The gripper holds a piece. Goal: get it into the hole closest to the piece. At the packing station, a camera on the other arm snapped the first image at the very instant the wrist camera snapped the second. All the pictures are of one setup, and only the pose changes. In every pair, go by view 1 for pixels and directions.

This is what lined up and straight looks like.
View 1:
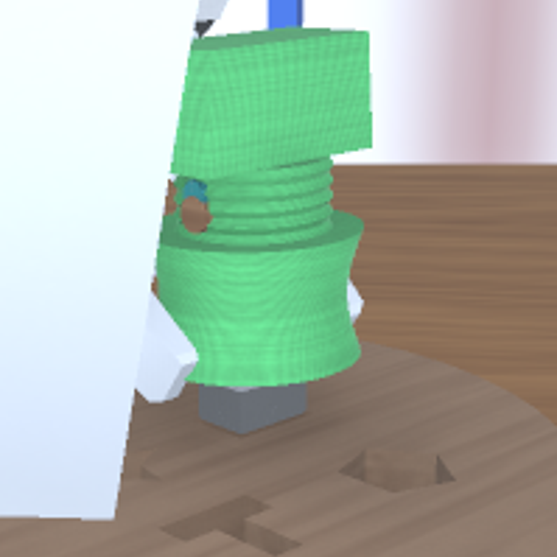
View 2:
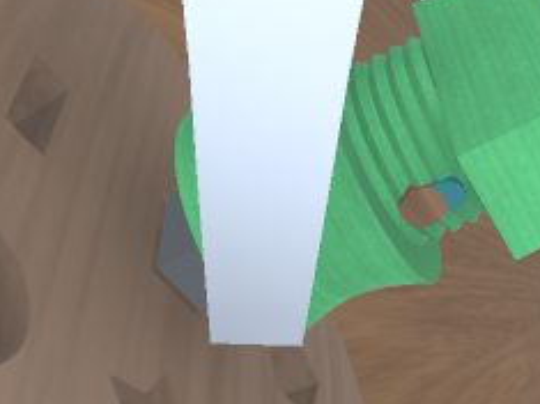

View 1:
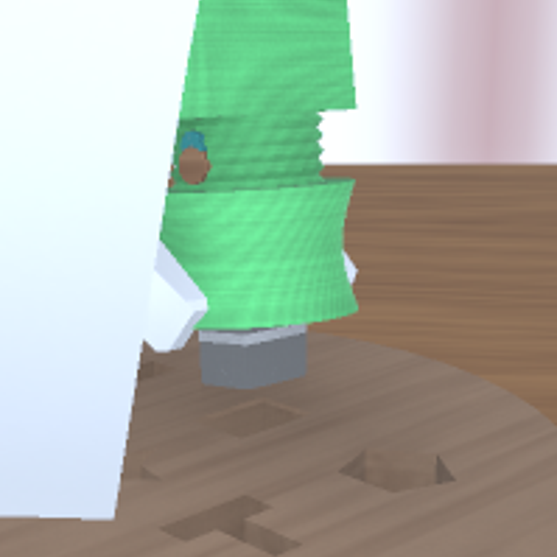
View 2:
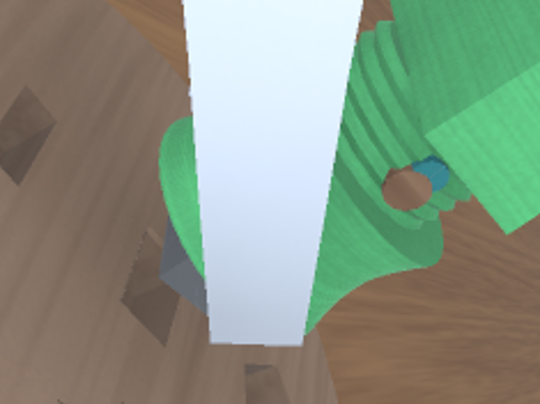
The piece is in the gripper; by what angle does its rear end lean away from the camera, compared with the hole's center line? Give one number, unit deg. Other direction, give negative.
9

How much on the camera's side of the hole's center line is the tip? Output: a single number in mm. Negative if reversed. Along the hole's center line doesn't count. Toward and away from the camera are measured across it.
-2.1

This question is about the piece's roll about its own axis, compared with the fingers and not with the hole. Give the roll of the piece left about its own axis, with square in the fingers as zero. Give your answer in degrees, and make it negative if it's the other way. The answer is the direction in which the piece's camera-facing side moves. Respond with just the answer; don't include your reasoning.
0

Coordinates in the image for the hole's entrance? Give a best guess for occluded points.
(252, 416)

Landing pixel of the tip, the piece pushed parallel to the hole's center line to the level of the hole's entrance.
(254, 412)

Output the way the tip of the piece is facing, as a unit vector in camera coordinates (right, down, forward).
[0.06, 0.98, 0.17]

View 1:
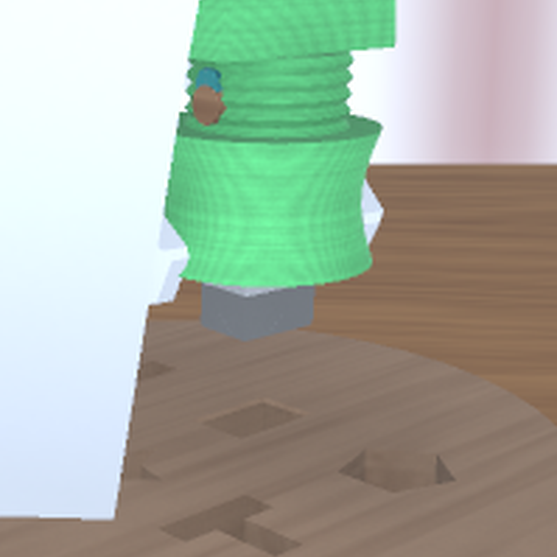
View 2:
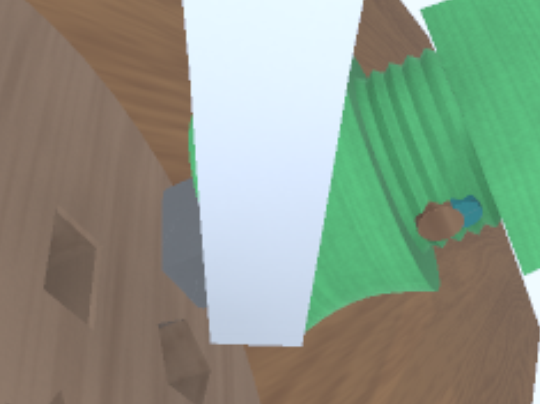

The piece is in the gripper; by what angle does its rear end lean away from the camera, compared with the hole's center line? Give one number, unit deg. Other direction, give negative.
0

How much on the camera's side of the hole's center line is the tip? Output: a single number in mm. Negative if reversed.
3.8

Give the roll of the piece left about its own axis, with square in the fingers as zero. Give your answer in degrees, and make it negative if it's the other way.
-7

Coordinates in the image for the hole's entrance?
(252, 416)

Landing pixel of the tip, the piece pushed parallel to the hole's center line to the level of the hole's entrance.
(256, 424)

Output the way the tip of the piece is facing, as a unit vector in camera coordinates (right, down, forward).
[0.00, 0.94, 0.33]

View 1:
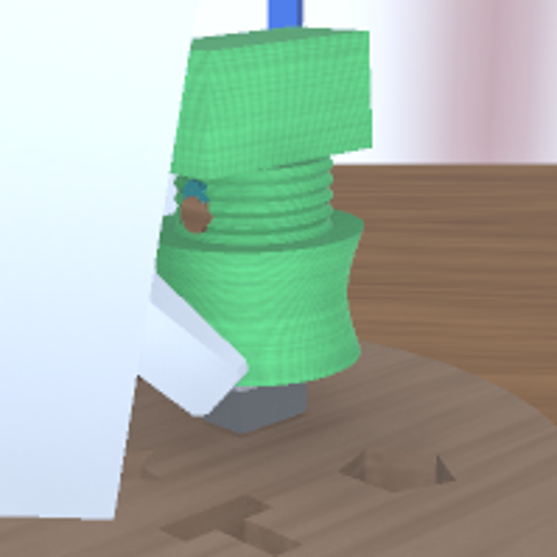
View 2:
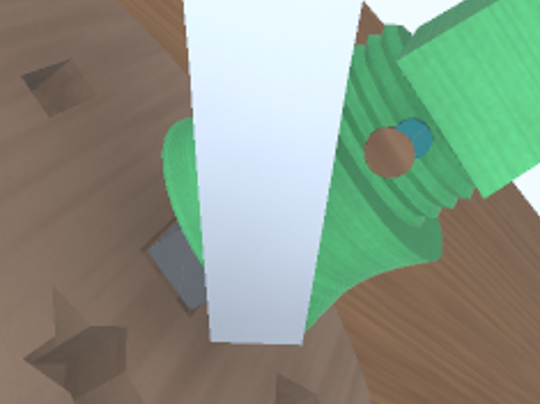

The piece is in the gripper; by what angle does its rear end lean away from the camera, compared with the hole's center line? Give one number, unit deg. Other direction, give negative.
0

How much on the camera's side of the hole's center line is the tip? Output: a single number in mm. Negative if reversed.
-0.1

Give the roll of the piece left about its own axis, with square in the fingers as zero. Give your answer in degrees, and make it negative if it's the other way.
25

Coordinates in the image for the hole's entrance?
(252, 416)

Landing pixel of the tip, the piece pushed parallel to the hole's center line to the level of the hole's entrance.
(252, 416)

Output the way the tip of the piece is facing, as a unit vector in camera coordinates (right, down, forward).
[0.04, 0.95, 0.32]

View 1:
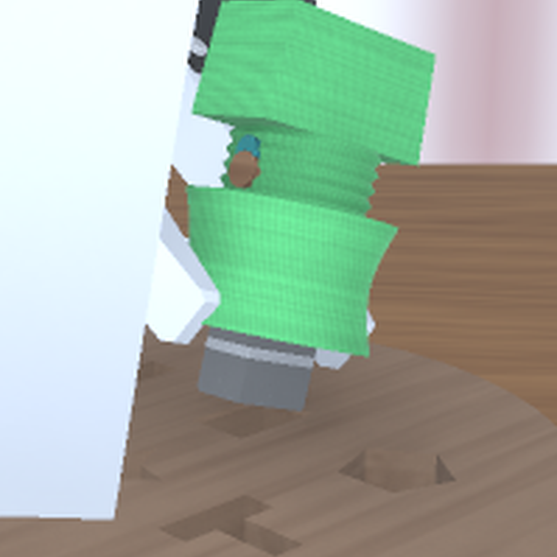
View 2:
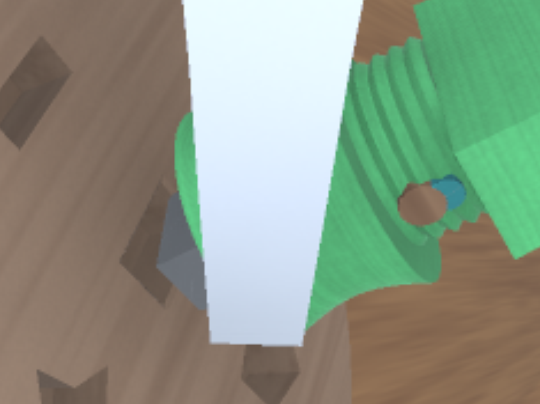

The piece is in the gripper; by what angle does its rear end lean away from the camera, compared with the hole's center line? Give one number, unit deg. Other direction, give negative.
15

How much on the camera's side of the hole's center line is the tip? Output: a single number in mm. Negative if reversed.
2.0

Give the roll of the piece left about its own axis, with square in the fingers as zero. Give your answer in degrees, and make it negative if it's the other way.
1

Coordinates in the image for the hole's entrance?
(252, 416)

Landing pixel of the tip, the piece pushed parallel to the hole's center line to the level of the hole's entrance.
(249, 420)

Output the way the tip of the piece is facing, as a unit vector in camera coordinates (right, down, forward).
[-0.20, 0.98, 0.09]
